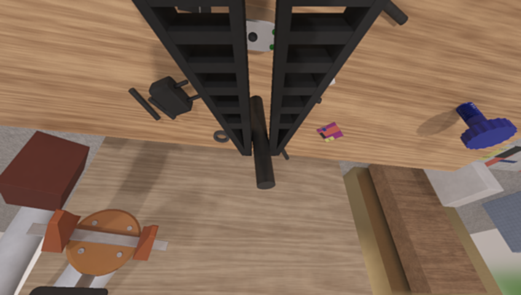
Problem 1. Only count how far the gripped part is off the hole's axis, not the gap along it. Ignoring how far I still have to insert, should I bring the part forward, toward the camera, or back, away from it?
I should bring it back.

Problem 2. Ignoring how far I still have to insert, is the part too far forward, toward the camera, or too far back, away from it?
It's too far forward.

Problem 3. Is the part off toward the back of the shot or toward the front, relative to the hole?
Toward the front

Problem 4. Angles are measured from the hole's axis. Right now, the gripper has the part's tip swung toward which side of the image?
Left

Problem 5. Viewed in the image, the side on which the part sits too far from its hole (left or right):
Right
